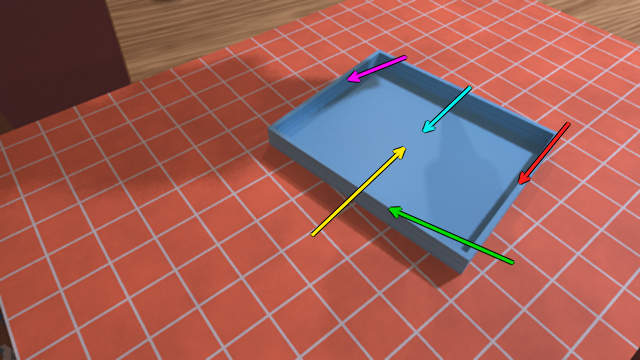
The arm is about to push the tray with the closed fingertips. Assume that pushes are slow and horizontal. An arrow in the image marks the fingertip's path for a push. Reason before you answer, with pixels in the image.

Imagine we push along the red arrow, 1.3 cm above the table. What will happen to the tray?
Center of mass: (410, 143)
Path: (568, 123) to (520, 182)
Looking along the push, its line passes 8.9 cm left of the center of mass.
Pushing on the left turns it clockwise.
Answer: It slides, and turns clockwise by about 25° (seen from above).
